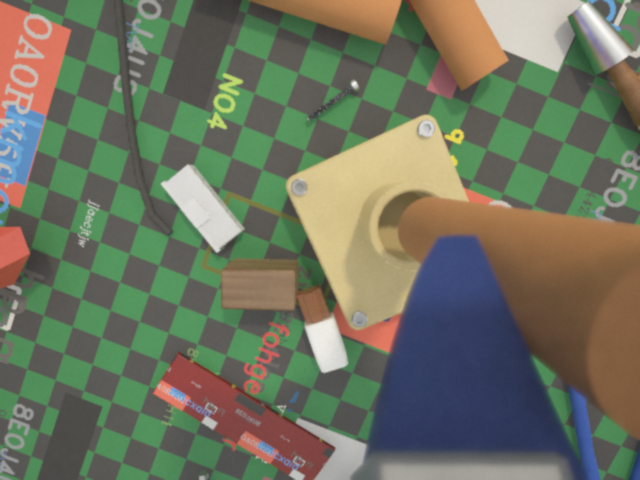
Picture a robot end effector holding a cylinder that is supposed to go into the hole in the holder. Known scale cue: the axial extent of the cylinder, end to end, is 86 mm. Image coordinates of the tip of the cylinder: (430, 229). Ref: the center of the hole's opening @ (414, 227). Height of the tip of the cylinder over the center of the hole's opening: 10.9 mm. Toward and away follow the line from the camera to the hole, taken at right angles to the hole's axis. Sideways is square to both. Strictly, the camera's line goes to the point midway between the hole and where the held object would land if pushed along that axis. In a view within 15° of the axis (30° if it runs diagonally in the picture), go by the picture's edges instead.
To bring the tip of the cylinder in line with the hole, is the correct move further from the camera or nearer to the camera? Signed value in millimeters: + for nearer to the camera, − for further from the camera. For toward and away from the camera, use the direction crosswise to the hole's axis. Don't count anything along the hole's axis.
2
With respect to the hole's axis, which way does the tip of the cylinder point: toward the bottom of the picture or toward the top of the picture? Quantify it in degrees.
0°
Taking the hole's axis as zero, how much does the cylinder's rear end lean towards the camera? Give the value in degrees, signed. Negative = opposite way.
-1
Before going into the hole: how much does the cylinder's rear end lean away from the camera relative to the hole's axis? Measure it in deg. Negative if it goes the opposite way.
1
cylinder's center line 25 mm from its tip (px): (459, 242)
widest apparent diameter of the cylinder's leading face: 67 px
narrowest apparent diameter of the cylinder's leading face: 64 px
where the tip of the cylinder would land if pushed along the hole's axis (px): (421, 226)
